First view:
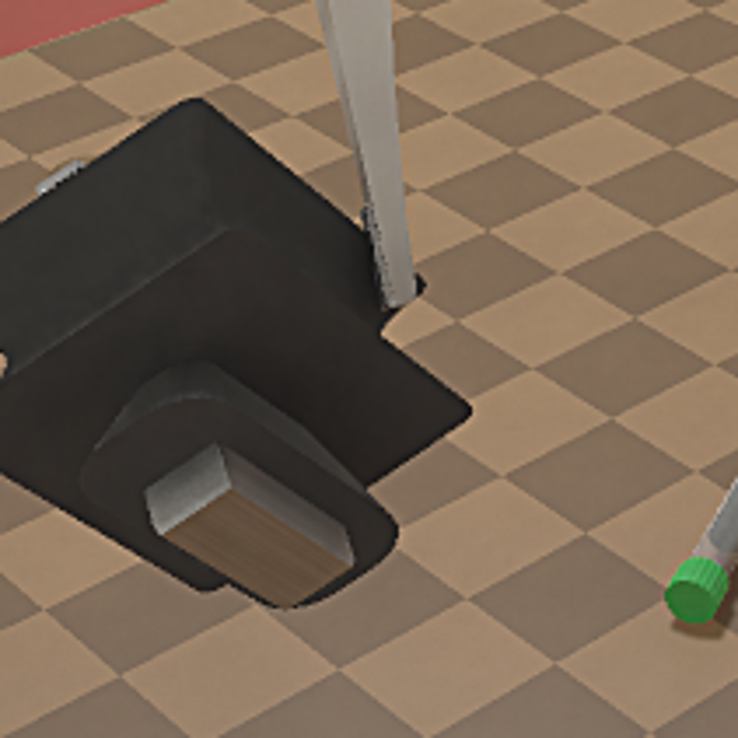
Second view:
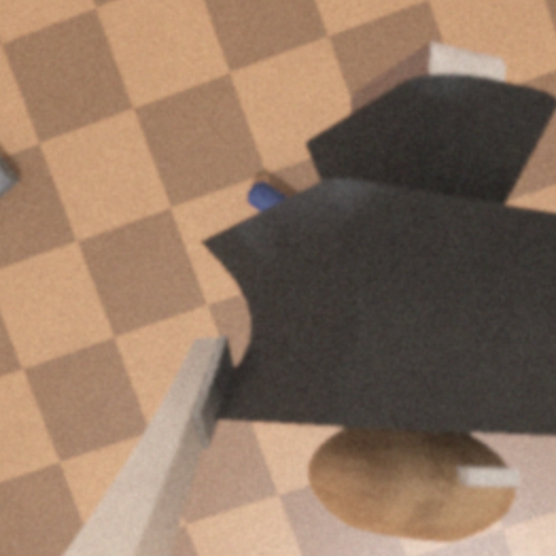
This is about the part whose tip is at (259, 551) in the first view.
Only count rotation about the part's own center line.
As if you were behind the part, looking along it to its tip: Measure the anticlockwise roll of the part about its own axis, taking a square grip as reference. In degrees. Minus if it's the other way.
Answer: -32
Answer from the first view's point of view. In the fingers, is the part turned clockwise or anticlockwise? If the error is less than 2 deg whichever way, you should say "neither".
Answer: Anticlockwise
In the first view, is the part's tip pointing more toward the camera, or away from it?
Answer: Toward
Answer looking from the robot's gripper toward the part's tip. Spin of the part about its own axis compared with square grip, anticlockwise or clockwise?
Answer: Clockwise
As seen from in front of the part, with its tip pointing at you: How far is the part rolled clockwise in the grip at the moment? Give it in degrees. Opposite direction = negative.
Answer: -32
